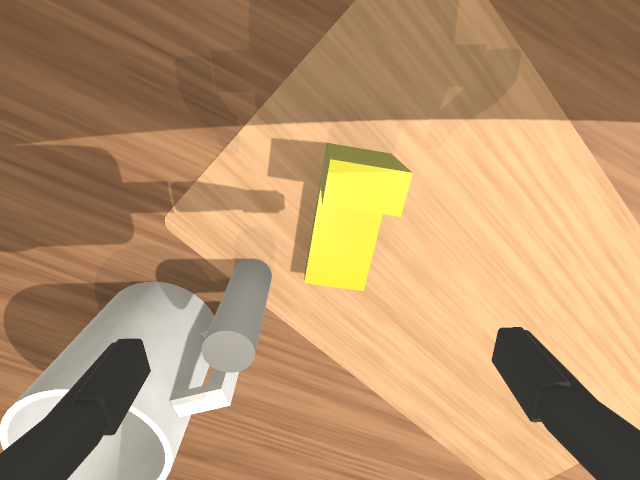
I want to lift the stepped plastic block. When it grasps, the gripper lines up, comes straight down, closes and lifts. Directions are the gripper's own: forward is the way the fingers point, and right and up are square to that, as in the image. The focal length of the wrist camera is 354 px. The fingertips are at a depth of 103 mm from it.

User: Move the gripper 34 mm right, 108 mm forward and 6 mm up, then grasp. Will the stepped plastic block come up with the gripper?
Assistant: No.

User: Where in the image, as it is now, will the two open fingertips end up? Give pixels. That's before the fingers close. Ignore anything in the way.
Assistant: (287, 211) and (466, 206)

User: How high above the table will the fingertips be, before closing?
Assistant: 20 mm
